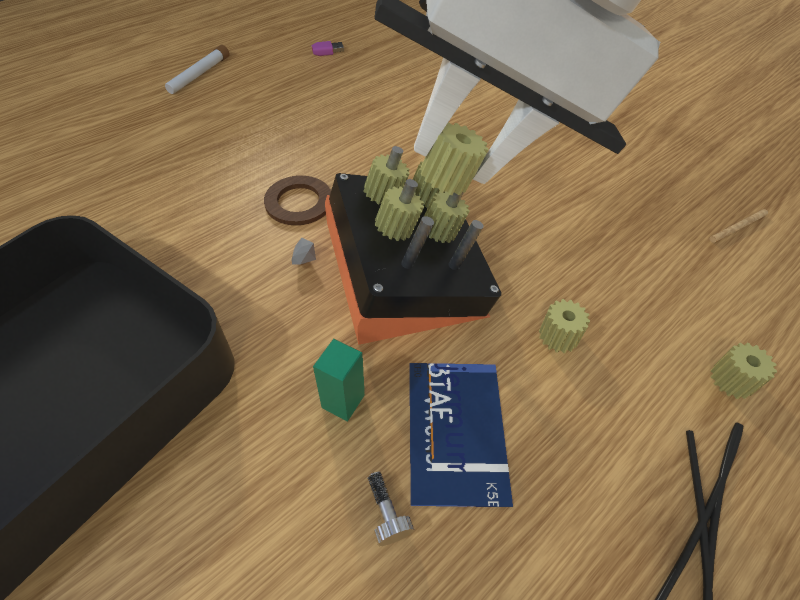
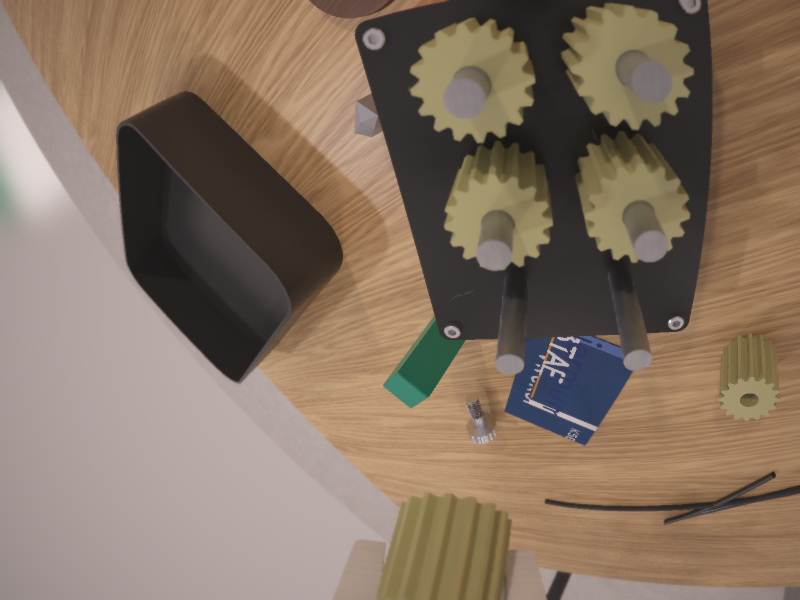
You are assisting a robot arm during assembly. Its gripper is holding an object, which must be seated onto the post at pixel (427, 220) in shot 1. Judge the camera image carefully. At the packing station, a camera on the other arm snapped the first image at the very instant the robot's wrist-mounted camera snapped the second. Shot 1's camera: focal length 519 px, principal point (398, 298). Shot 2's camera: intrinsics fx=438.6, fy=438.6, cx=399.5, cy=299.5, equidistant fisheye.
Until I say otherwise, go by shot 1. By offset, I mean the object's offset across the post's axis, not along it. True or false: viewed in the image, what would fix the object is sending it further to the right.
True
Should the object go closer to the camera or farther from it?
Farther
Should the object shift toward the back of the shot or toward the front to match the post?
Toward the back
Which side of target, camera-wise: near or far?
Near.
